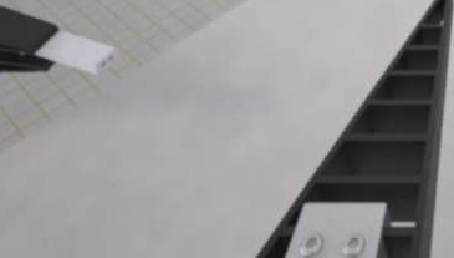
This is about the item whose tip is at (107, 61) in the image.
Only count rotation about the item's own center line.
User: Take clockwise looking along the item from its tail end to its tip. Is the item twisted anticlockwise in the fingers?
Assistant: yes
